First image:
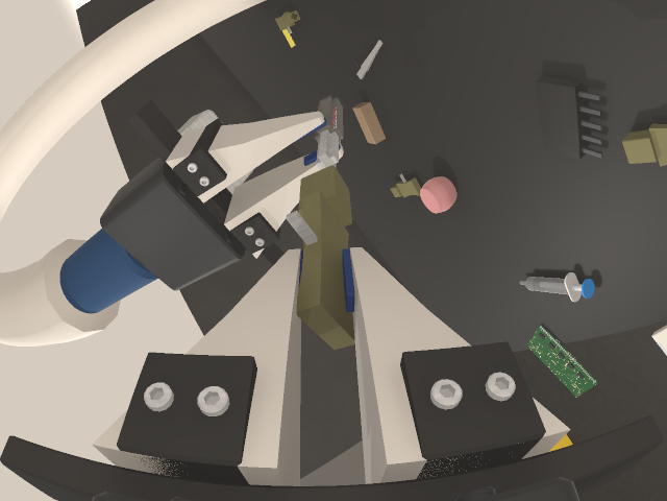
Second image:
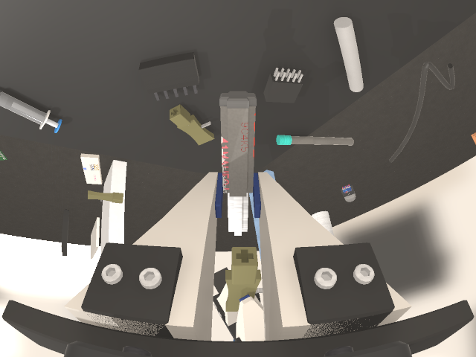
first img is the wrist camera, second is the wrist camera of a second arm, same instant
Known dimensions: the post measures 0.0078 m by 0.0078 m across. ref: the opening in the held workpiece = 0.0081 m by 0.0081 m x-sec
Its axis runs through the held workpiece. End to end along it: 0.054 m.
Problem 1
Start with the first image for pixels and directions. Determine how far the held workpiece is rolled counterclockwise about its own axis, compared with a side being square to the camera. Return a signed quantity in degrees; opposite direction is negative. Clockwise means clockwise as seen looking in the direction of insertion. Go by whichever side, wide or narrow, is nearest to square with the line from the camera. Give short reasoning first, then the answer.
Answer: Across its leading end, its midline runs from (309, 192) to (342, 177)
Square to the camera, that would run from (306, 185) to (343, 184)
So it's rolled about 27° counterclockwise
Answer: 27
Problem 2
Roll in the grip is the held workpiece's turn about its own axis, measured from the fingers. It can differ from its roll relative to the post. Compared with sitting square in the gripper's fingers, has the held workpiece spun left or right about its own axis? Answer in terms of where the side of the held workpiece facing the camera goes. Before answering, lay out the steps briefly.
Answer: Across its leading end, its midline runs from (309, 192) to (342, 177)
Square in the fingers, that would run from (306, 185) to (343, 184)
So it's rolled about 27° left
Answer: Left
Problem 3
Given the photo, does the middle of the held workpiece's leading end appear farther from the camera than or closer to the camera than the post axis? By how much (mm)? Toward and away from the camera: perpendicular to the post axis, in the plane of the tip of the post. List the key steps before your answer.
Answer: The first image: leading end at (325, 184), post at (327, 163)
The second image: leading end at (244, 255), post at (237, 229)
Let g be the gap along the axis, d the offset away from the first image's camera, and s the offset to the right in the first image
s ≈ -0.3 mm
In the first image it looks 7.1 mm out along the axis: 0.52 g + 0.85 d = 7.1
In the second image it looks 3.2 mm across the axis (right is positive): -0.85 d - 0.53 s = 3.2
Solving: g = 19.5 mm, d = -3.6 mm
Answer: Closer, 3.6 mm
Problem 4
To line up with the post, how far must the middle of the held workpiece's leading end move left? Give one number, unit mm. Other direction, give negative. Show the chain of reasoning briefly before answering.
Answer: Leading end at (325, 184), post at (327, 163)
Gap along the axis ≈ 19.5 mm
Pushed straight on, it lands at (327, 154)
Its miss has a component of 0.7 px left
Scale that way ≈ 2.71 px/mm
Offset = 0.7 / 2.71 = 0.3 mm
Answer: -0.3
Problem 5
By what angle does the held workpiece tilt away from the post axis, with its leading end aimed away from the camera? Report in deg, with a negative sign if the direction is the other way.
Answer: -1
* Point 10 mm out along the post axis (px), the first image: (326, 177)
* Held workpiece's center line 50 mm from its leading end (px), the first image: (327, 316)
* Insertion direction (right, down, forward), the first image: [0.01, -0.71, 0.70]
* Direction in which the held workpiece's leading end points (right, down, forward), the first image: [-0.03, -0.72, 0.69]
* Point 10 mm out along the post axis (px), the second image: (237, 245)
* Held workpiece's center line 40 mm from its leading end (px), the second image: (241, 297)
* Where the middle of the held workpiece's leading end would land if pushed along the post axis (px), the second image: (245, 226)
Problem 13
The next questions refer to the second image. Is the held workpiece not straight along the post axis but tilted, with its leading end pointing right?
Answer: Yes
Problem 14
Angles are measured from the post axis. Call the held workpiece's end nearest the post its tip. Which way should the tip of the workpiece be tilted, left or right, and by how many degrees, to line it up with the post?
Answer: Left, 2 degrees
